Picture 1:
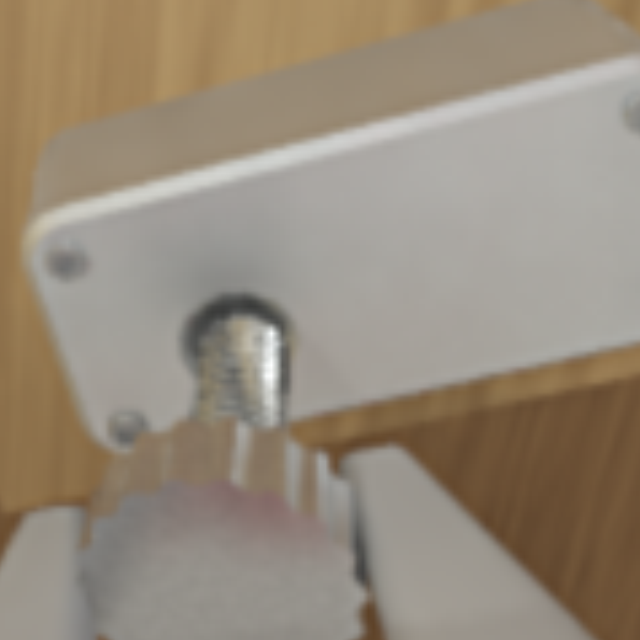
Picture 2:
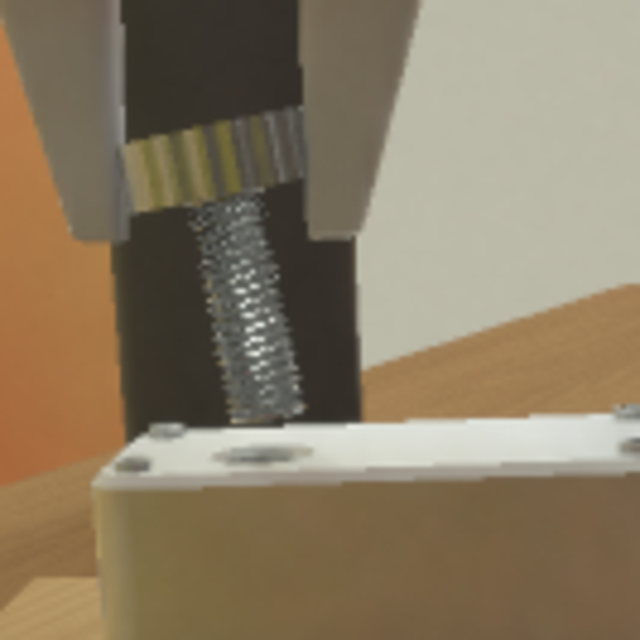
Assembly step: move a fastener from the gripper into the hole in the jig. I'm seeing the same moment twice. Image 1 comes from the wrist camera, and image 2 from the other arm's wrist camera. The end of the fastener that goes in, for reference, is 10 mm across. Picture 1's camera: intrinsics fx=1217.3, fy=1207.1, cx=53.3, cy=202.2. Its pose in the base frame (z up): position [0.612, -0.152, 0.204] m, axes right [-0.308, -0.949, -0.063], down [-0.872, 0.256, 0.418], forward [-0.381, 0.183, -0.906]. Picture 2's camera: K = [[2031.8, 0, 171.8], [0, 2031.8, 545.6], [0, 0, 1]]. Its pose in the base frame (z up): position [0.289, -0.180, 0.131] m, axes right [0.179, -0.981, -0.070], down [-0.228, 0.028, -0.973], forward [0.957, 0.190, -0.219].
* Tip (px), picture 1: (245, 353)
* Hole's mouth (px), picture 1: (238, 343)
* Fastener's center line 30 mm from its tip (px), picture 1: (223, 540)
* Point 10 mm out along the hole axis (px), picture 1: (245, 392)
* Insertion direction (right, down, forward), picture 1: [0.06, -0.42, 0.91]
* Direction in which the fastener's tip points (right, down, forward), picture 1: [0.20, -0.44, 0.88]
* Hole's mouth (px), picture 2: (262, 454)
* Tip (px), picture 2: (268, 416)
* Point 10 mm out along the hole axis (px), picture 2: (257, 375)
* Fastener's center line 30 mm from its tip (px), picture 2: (220, 180)
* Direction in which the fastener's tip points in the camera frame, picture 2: [0.21, 0.96, 0.18]
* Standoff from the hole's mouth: 4.6 mm
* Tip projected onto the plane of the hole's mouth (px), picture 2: (270, 452)
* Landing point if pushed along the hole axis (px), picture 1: (242, 331)
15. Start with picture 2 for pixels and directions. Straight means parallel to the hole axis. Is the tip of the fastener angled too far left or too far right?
Too far right
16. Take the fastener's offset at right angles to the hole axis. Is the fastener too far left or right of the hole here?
right
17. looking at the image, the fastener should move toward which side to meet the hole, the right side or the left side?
the left side
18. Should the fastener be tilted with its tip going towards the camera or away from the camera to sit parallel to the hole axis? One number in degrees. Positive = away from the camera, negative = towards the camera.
2.1
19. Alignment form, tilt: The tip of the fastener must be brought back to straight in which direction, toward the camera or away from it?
The tip must be brought back 2.1° away from the camera.
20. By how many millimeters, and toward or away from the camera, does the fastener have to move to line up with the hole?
1.2 mm toward the camera.
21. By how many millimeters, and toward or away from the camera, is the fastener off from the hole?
1.2 mm away from the camera.
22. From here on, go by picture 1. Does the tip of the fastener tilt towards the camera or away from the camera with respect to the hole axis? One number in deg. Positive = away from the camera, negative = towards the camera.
-0.2
